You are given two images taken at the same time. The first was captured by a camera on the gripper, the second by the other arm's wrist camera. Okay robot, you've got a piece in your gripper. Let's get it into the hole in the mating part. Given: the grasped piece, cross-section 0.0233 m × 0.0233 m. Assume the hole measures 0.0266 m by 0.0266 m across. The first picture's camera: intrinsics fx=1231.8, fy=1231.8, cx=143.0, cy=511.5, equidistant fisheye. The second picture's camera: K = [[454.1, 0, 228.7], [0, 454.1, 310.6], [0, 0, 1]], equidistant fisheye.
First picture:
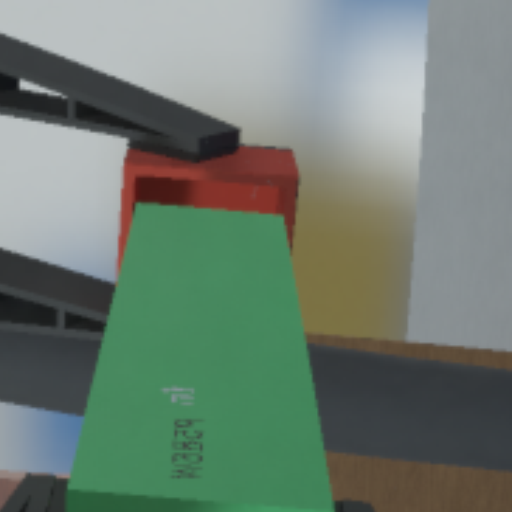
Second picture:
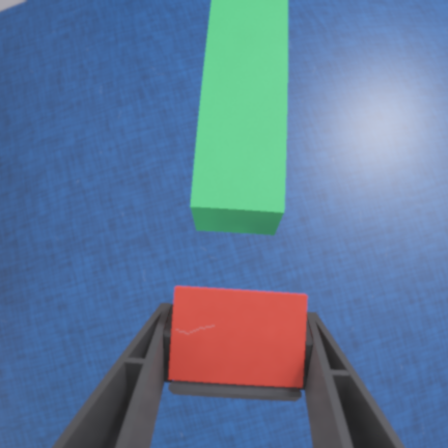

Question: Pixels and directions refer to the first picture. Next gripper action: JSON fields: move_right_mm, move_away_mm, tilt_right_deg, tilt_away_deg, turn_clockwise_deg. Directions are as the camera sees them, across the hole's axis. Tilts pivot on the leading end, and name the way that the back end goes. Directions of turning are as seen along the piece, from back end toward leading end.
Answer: {"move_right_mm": -0.1, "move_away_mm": 2.0, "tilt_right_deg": 0, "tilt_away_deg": 0, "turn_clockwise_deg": 0}

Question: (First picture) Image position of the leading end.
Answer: (203, 277)

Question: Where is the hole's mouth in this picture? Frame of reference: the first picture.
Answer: (204, 252)

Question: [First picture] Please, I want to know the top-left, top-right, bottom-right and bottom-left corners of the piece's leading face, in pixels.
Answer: (136, 202), (283, 215), (268, 350), (127, 338)

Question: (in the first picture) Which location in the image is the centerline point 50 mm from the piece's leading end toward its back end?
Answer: (198, 402)

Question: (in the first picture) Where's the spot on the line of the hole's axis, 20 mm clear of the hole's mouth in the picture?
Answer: (203, 288)

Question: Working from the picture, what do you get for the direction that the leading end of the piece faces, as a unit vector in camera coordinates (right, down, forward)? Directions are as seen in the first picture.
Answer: [0.06, -0.48, 0.87]

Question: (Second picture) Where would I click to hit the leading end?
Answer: (236, 222)

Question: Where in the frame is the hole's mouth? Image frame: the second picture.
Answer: (239, 297)

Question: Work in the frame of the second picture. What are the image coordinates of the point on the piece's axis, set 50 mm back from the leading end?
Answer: (245, 70)

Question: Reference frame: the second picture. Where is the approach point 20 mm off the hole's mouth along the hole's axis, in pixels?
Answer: (243, 224)

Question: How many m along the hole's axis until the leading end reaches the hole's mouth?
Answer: 0.021 m

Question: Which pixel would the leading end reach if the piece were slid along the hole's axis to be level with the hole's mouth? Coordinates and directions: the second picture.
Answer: (231, 296)

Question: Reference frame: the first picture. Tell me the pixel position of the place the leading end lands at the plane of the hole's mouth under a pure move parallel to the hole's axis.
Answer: (205, 242)
